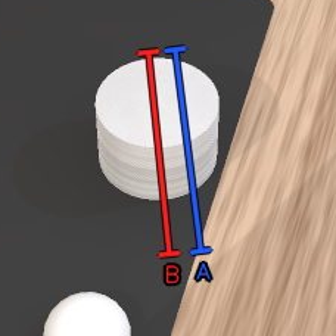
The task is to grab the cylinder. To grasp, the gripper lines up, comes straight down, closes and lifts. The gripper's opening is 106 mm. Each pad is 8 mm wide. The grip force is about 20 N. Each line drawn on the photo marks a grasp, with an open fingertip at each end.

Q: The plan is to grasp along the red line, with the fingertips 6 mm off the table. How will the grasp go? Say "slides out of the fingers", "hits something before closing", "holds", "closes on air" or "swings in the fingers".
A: holds
